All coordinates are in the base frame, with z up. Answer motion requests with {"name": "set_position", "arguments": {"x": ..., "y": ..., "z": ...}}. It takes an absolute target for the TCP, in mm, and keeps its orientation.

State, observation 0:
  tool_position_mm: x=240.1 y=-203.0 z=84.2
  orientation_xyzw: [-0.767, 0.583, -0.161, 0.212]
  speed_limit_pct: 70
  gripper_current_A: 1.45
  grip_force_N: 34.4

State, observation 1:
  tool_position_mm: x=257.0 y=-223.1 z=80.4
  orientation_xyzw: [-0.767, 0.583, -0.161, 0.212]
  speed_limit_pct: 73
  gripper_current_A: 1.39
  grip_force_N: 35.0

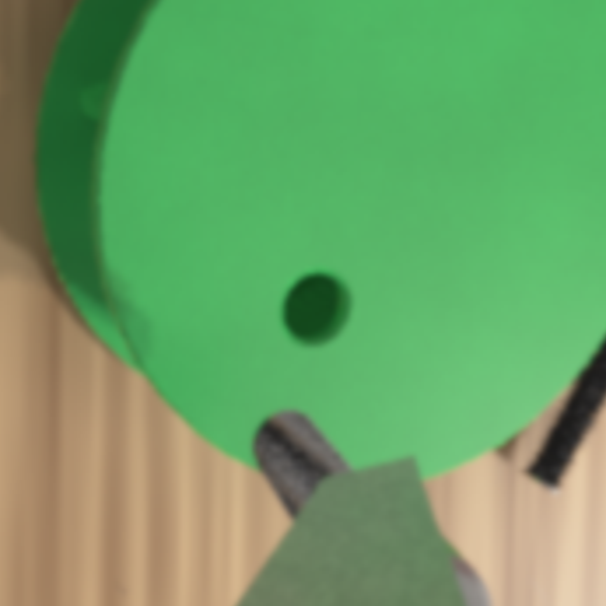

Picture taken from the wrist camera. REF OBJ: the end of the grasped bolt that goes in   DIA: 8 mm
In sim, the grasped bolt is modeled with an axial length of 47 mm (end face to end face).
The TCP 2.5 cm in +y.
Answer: {"name": "set_position", "arguments": {"x": 257.0, "y": -198.1, "z": 80.4}}
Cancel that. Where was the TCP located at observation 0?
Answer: x=240.1 y=-203.0 z=84.2
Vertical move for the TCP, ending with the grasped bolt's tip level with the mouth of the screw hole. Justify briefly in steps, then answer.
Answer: Now at x=257.0 y=-223.1 z=80.4
Move by x=0.0 y=0.0 z=-11.7
x: 257.0 + 0.0 = 257.0
y: -223.1 + 0.0 = -223.1
z: 80.4 - 11.7 = 68.7
So: {"name": "set_position", "arguments": {"x": 257.0, "y": -223.1, "z": 68.7}}
